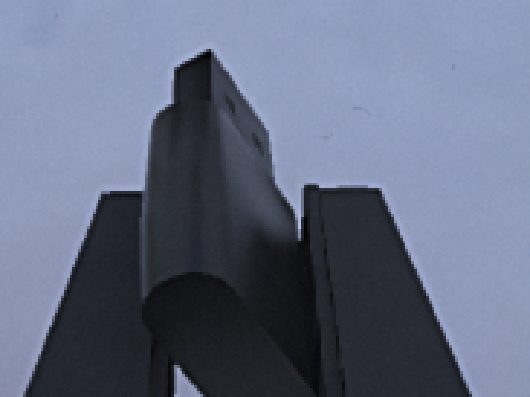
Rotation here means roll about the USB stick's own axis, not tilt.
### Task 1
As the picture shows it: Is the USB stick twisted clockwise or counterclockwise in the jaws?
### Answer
counterclockwise

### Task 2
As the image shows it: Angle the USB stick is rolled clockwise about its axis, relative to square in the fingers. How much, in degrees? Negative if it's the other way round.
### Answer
-30

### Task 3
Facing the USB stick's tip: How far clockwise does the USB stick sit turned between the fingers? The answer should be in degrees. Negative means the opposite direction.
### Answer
30

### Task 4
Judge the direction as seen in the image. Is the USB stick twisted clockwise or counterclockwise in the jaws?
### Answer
counterclockwise
